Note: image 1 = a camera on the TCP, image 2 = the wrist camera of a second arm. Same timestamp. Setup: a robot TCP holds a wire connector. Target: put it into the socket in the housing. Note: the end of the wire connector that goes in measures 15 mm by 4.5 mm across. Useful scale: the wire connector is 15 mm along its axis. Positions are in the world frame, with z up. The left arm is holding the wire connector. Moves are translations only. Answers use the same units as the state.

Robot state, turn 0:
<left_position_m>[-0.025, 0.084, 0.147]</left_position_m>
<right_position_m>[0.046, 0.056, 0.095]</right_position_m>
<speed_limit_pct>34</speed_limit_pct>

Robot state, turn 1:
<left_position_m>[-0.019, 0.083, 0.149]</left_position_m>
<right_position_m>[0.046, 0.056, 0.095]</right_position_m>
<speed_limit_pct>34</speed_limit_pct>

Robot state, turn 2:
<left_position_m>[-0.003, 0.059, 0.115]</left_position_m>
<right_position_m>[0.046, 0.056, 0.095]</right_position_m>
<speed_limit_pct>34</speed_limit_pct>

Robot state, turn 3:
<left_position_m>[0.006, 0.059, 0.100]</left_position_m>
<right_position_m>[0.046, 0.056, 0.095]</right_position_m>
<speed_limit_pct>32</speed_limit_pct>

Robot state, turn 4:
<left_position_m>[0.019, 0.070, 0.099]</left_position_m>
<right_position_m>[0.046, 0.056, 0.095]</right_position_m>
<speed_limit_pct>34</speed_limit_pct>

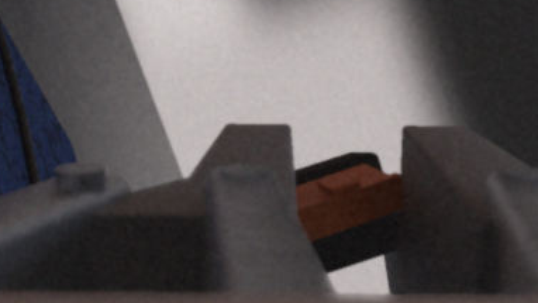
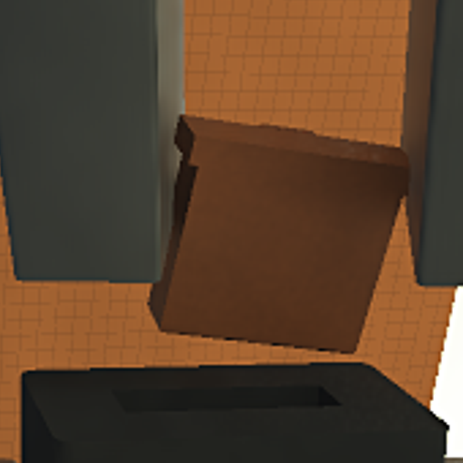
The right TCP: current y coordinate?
0.056 m

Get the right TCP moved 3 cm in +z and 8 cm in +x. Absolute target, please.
[0.126, 0.056, 0.125]
